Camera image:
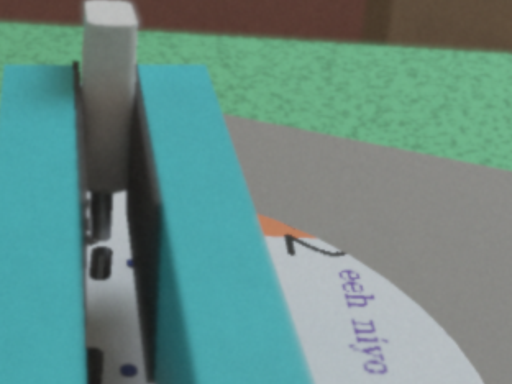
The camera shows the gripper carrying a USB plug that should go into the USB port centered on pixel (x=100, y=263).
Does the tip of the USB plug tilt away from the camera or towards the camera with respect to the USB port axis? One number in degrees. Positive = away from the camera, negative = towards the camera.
-7

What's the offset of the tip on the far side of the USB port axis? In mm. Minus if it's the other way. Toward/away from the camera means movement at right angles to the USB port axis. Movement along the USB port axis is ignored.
-8.3

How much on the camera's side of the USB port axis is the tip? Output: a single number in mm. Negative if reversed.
+8.3

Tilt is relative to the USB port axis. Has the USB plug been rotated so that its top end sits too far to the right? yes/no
yes

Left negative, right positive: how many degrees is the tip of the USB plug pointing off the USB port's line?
-2°
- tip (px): (99, 229)
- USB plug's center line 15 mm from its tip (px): (105, 107)
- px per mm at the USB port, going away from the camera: 4.0
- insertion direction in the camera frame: [0.00, 0.90, 0.43]
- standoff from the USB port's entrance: 9.6 mm
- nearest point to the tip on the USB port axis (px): (102, 196)
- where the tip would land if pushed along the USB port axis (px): (98, 298)
